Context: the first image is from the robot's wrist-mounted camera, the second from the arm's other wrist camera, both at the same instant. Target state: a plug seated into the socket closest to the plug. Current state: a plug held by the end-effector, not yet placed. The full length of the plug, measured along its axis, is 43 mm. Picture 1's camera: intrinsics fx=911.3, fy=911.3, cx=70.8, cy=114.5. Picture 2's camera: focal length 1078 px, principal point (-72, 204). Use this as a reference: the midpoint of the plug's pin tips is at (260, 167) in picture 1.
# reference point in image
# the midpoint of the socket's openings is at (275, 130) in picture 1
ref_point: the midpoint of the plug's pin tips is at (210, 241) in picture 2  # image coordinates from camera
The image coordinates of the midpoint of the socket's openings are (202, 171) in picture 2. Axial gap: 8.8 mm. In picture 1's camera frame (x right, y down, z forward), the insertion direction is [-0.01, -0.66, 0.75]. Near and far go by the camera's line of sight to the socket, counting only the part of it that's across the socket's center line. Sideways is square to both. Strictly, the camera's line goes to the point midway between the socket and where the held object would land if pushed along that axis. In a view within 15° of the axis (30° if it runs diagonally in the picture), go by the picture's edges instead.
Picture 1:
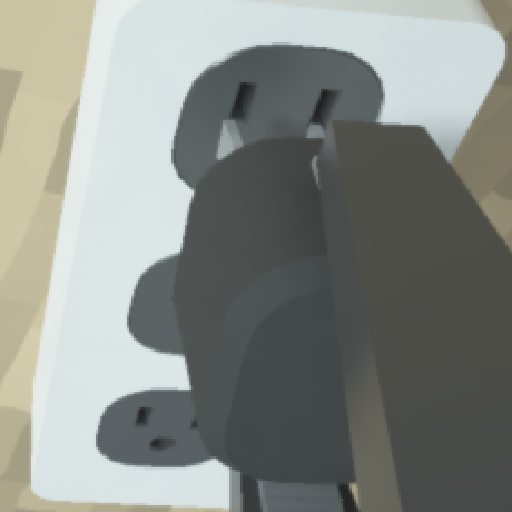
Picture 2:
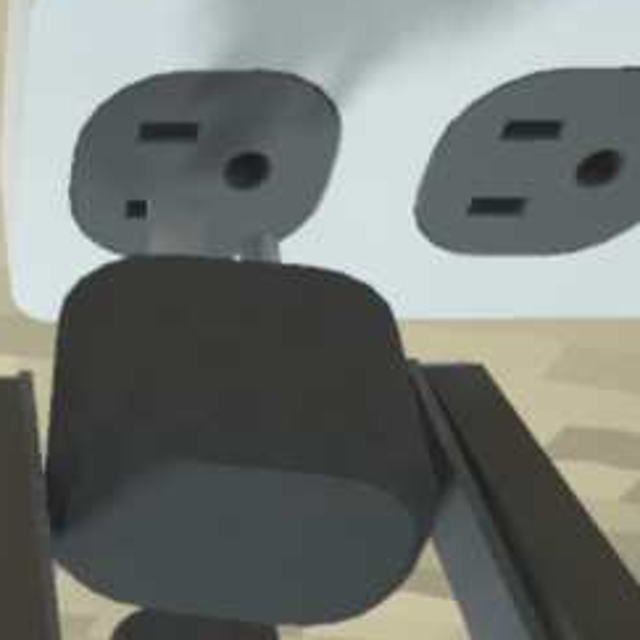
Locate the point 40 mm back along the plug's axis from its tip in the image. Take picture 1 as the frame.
(338, 371)

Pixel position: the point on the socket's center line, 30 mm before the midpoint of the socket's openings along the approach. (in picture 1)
(316, 282)

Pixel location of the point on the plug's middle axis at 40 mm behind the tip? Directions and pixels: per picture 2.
(228, 518)

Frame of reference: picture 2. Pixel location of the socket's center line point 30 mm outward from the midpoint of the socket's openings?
(259, 349)

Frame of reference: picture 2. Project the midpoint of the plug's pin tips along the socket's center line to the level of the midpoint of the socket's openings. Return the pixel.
(196, 195)

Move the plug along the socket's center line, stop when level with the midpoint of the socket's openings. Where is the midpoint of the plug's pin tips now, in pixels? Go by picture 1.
(251, 128)

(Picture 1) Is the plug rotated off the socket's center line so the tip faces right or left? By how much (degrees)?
left, 5°

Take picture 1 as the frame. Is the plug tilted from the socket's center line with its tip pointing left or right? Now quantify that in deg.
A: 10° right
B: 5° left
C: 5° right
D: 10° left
B

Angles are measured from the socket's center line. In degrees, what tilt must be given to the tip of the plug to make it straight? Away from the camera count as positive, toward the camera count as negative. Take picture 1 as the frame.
-8°

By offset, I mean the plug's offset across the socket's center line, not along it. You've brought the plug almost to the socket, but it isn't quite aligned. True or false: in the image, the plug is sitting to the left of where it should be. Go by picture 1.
True

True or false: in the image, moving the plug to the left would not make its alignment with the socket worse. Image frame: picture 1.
False

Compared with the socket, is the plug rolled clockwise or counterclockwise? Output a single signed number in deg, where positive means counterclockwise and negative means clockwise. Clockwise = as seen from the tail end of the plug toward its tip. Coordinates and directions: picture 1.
2

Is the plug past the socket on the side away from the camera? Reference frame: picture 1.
No

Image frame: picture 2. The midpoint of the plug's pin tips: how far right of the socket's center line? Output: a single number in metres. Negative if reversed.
-0.0016

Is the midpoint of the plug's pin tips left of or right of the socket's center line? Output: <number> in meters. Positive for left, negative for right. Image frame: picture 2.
0.0016
